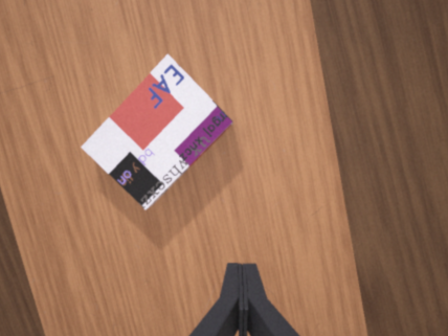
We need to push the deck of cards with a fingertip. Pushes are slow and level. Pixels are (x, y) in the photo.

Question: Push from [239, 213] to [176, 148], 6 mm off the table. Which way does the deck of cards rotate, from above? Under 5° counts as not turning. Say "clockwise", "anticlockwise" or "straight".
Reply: straight
